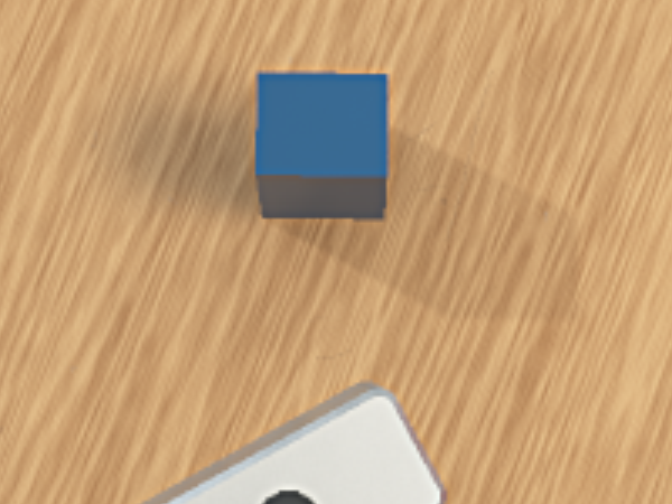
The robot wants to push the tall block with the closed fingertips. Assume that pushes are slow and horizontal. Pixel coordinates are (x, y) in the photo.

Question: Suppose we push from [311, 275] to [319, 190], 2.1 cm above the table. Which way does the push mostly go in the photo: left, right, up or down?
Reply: up

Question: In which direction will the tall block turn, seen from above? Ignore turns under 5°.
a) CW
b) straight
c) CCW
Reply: b
